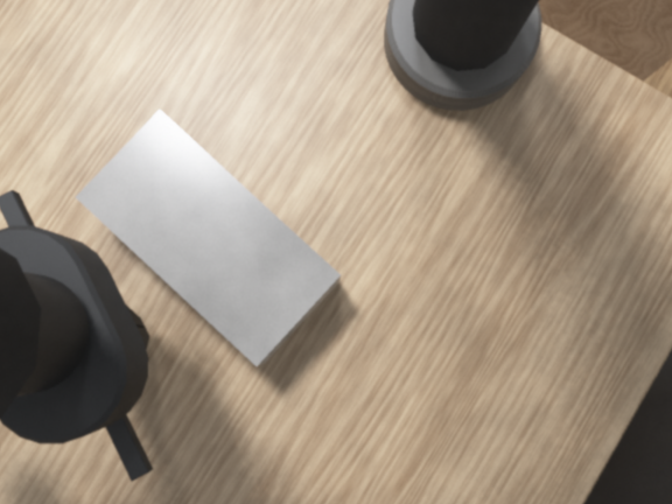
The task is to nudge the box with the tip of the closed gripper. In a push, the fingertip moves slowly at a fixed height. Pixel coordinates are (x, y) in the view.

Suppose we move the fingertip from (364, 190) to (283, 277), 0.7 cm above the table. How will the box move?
It slides, and turns clockwise by about 20° (seen from above).
